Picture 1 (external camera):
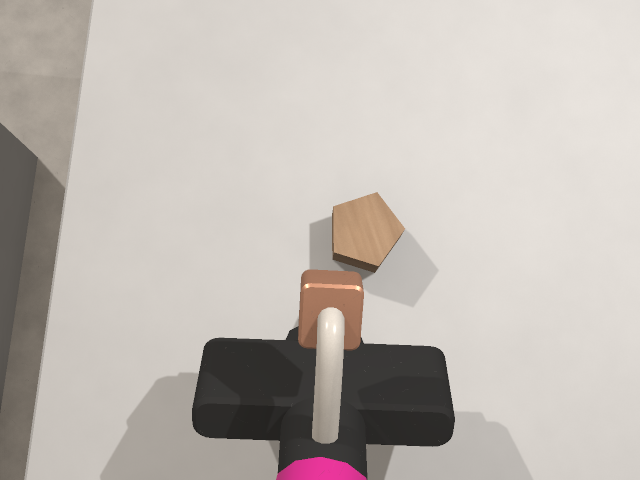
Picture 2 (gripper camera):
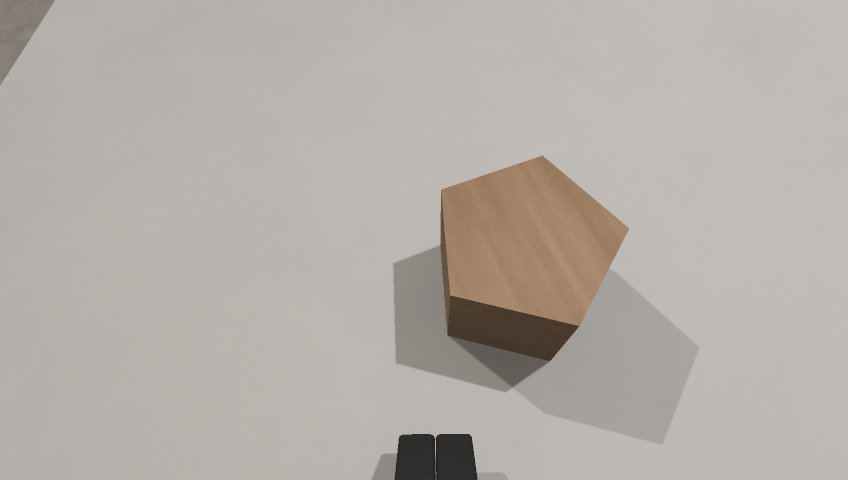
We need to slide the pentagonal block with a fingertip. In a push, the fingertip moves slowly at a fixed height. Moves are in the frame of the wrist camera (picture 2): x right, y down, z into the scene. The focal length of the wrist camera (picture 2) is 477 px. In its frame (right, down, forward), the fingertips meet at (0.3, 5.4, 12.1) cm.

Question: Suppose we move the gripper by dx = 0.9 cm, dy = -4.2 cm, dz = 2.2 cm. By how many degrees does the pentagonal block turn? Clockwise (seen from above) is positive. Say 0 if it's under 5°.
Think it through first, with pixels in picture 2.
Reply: The push goes from (435, 454) to (465, 281).
In picture 2, it goes mostly up.
The center of mass is at (518, 261). Projected to the push's height, it's at (514, 273).
The push's line passes left of the center of mass.
Pushing up, left of the center of mass, turns it clockwise.
Answer: 20
